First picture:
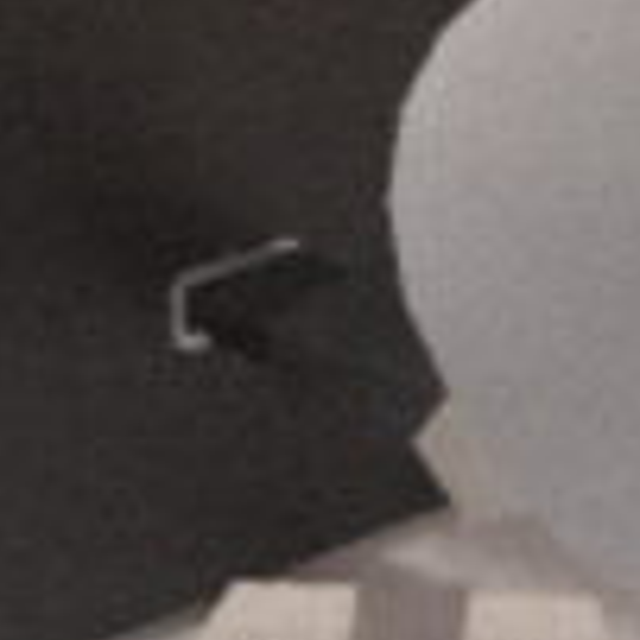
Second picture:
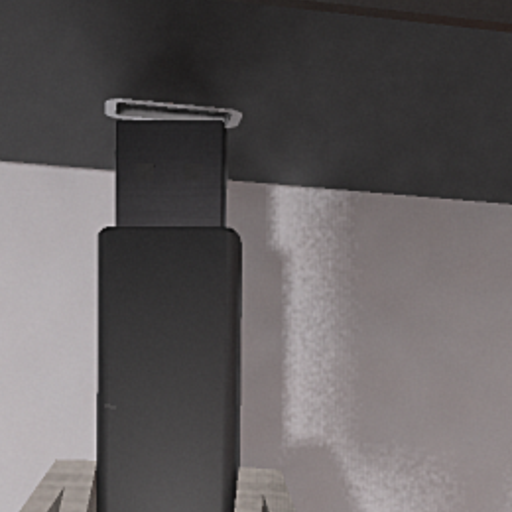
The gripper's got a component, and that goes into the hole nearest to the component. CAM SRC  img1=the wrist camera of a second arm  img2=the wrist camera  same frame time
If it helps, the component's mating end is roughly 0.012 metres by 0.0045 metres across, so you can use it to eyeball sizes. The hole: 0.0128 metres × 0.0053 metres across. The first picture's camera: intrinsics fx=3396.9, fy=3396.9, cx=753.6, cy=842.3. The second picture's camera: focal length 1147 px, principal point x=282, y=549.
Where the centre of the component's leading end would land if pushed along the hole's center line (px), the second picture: x=172, y=111
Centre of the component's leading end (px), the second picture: x=172, y=125
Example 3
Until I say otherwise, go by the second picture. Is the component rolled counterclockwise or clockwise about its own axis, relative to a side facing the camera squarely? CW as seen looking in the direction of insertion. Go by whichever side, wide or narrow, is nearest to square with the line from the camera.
Counterclockwise
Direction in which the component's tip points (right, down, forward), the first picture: [-0.73, -0.34, 0.59]
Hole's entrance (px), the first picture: x=237, y=294
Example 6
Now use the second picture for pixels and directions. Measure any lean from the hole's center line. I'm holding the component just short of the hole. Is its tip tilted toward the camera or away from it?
Away from the camera.
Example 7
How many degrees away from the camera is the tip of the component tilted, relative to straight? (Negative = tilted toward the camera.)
3°
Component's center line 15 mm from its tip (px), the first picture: x=352, y=333
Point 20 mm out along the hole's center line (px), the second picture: x=166, y=294
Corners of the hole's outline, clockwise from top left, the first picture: x=182, y=286, x=289, y=251, x=292, y=303, x=185, y=339
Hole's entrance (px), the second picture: x=173, y=113
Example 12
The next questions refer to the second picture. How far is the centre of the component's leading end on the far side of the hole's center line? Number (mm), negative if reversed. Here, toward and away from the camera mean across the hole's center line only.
-0.7
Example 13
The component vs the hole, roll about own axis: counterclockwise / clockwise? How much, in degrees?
12 degrees counterclockwise
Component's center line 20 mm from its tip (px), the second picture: x=170, y=306
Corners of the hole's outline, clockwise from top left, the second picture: x=116, y=101, x=232, y=112, x=227, y=125, x=115, y=114
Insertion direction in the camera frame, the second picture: [0.05, -0.99, -0.09]
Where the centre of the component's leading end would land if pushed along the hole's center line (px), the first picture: x=236, y=288
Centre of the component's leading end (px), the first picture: x=246, y=292
